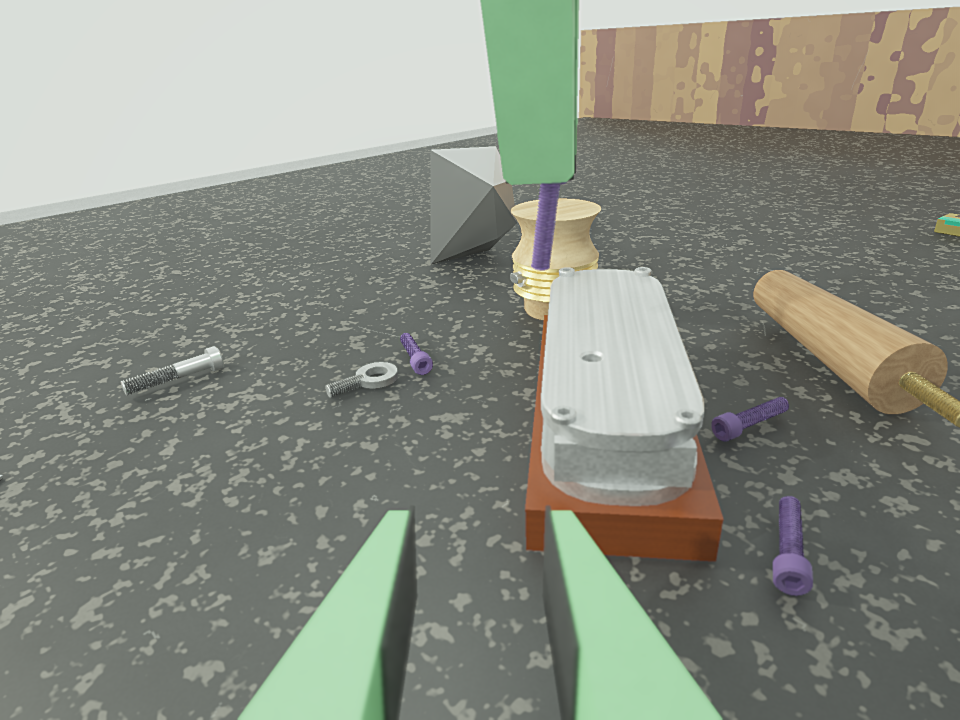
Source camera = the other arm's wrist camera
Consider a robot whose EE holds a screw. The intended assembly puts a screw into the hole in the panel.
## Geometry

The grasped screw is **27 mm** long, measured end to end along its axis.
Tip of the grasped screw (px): [540, 267]
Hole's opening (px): [592, 356]
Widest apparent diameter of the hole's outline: 20 px
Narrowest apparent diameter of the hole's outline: 9 px
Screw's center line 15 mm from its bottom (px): [547, 209]
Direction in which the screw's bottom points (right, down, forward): [-0.06, 0.86, 0.51]
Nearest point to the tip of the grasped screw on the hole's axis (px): [595, 267]
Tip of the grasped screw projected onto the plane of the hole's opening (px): [540, 355]
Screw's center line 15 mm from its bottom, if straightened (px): [540, 208]
